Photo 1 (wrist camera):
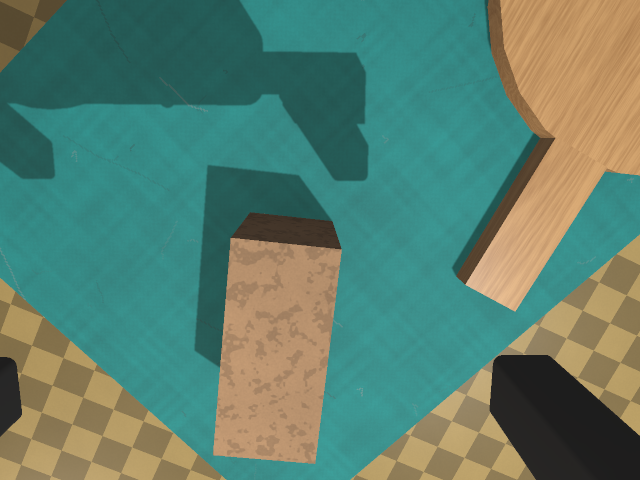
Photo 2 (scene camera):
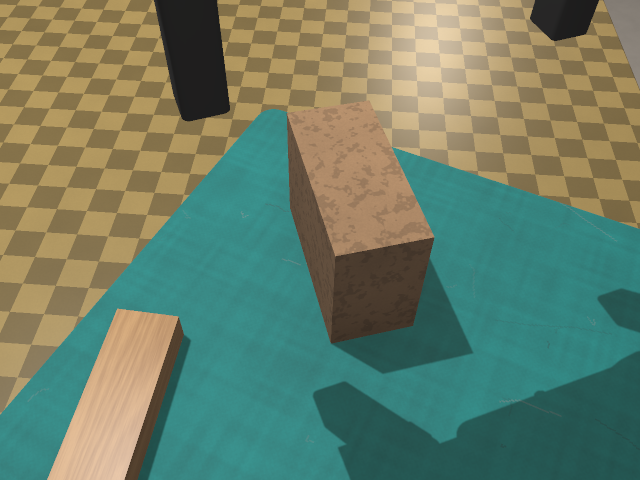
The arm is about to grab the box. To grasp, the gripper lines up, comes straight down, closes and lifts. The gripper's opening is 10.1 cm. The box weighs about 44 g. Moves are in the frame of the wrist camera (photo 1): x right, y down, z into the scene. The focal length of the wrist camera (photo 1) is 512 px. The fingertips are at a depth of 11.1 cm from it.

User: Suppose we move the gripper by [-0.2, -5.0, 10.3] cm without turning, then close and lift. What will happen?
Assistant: The fingers miss it, and close on air.

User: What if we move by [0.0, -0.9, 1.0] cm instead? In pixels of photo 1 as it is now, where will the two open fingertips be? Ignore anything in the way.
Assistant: [46, 337] and [476, 336]

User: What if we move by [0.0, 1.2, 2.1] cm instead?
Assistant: [68, 413] and [463, 410]

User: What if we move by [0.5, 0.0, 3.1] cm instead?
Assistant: [105, 355] and [472, 353]

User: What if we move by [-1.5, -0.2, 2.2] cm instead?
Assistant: [14, 355] and [406, 353]

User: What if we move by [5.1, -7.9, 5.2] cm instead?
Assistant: [279, 88] and [594, 92]
